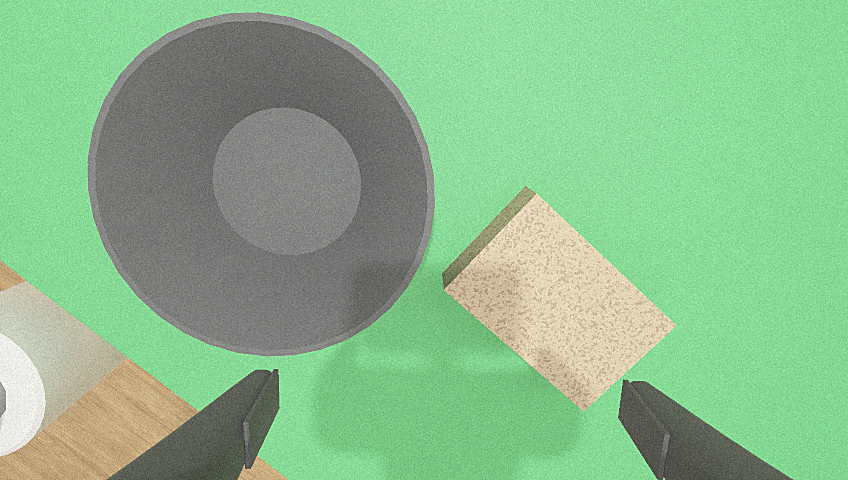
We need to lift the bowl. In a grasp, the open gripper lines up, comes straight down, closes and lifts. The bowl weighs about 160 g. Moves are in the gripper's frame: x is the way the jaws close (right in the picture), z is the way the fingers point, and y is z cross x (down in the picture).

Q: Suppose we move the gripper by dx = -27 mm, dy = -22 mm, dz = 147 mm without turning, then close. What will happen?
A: It swings in the fingers, since they grip too far from its center of mass.
